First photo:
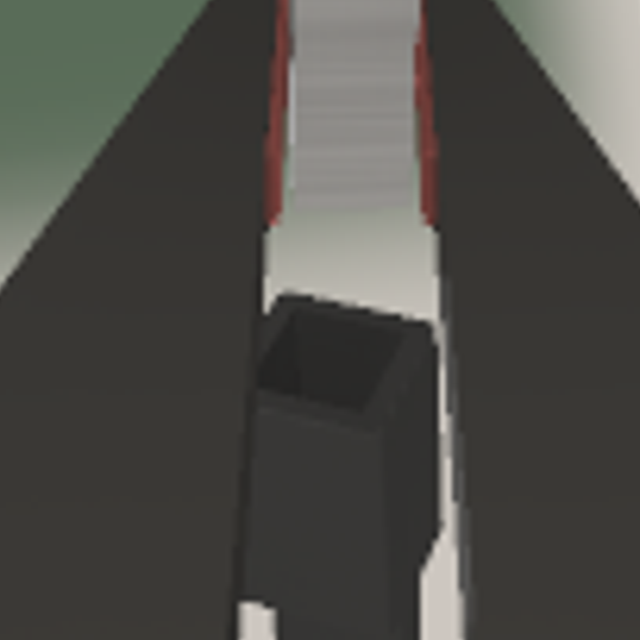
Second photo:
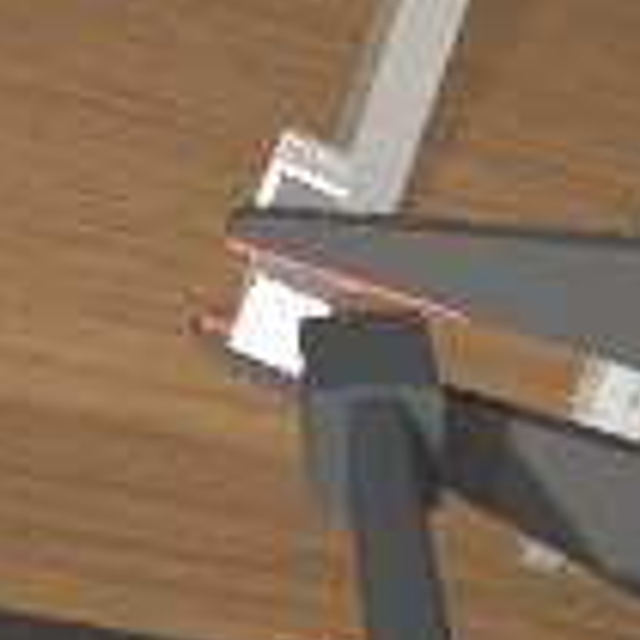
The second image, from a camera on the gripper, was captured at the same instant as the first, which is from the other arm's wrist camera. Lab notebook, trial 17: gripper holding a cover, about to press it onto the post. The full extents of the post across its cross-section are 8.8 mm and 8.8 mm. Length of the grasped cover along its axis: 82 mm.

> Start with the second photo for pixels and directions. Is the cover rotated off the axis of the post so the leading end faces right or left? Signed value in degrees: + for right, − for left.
-4

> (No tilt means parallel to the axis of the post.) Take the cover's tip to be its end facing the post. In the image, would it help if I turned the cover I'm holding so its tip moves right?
Yes

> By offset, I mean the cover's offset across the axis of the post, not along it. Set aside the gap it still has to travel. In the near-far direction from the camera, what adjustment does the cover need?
Move it nearer the camera.

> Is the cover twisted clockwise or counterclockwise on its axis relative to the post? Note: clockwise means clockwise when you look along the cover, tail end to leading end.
Counterclockwise

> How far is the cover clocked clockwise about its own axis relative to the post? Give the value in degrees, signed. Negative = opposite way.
-25

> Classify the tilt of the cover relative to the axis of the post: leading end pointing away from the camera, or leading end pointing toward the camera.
Toward

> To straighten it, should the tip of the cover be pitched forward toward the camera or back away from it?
The tip should be pitched back away from the camera.

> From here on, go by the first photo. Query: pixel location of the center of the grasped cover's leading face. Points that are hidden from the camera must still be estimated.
[327, 358]

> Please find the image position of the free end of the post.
[348, 170]

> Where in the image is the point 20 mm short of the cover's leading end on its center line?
[340, 542]

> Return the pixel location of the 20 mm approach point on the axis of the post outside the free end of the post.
[345, 349]

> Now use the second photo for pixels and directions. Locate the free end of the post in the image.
[278, 326]

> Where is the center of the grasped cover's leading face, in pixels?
[362, 370]

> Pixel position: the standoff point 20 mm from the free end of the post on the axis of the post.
[270, 376]

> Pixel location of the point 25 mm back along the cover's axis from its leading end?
[377, 464]

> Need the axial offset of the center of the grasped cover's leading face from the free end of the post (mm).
11

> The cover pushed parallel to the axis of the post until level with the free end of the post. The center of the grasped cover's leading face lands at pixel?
[363, 344]

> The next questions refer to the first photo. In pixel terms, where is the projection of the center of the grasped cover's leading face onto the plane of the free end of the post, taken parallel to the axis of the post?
[328, 259]
